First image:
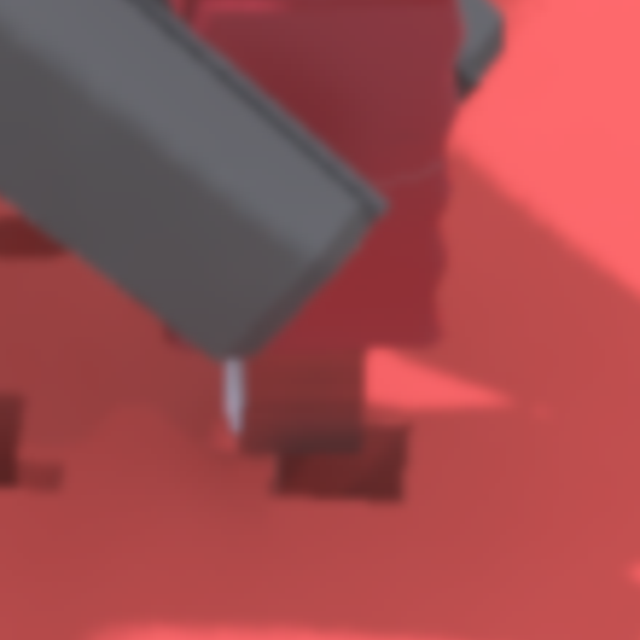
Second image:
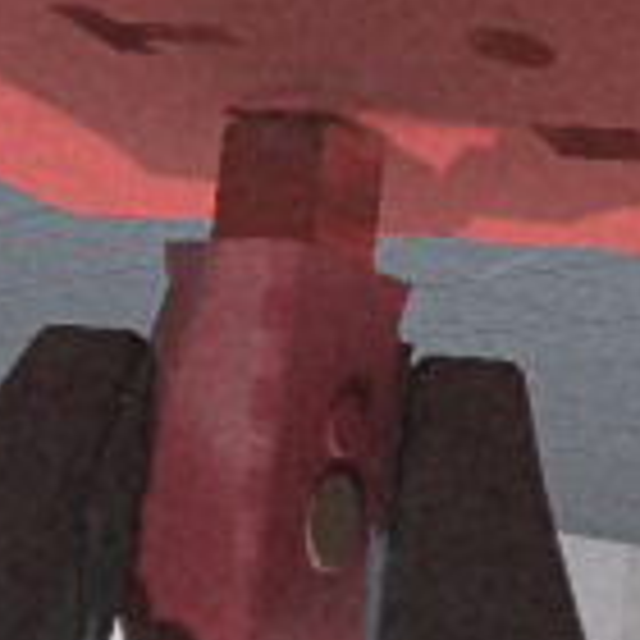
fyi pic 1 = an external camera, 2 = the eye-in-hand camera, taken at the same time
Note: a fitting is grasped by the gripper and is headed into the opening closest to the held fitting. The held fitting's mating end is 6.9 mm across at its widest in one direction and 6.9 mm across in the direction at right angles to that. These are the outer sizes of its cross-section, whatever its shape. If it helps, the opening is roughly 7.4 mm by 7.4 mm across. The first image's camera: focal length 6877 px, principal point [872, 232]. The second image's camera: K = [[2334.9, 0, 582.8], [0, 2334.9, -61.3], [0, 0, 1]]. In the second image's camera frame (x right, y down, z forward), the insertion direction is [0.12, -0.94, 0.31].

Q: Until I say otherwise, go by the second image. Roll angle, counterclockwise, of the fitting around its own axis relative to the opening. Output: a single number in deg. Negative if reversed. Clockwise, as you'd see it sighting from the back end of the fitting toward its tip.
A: 9
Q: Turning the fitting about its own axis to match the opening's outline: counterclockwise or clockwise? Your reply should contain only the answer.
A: clockwise
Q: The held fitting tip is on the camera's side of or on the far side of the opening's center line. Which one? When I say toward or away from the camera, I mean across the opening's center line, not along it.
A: camera's side
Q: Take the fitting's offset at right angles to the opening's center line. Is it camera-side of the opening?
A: Yes.
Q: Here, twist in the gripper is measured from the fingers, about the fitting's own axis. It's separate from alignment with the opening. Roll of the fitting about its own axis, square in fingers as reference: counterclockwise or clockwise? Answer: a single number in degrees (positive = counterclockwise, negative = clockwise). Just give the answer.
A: 28
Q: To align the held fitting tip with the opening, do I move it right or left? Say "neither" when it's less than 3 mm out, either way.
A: neither
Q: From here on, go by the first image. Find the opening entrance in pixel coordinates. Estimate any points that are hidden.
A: [340, 458]
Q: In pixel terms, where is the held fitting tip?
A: [293, 421]
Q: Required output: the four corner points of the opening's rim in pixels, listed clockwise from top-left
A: [278, 415], [409, 422], [403, 501], [269, 494]
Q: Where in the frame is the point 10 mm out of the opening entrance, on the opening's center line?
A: [345, 313]
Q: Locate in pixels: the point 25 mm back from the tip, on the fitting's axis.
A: [315, 40]
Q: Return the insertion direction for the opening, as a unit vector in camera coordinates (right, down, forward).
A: [-0.07, 0.82, 0.57]
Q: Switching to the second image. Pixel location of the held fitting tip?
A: [306, 133]
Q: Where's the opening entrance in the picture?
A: [297, 126]
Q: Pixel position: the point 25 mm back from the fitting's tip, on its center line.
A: [257, 571]
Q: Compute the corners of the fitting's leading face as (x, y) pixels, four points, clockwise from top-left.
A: [224, 121], [326, 118], [386, 145], [286, 148]
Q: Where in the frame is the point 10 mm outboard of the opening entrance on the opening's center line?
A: [270, 290]
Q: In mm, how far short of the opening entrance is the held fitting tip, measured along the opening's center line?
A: 1 mm
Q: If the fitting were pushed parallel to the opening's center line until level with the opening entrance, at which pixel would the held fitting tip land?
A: [308, 116]
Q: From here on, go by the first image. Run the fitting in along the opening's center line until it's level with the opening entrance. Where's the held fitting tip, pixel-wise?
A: [292, 436]
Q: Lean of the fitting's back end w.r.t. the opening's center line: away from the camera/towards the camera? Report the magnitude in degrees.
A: away, 2°
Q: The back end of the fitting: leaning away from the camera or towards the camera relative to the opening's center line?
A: away
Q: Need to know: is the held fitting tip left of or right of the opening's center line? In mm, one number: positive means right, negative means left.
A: -3
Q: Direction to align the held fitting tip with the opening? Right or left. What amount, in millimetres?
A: right, 3 mm
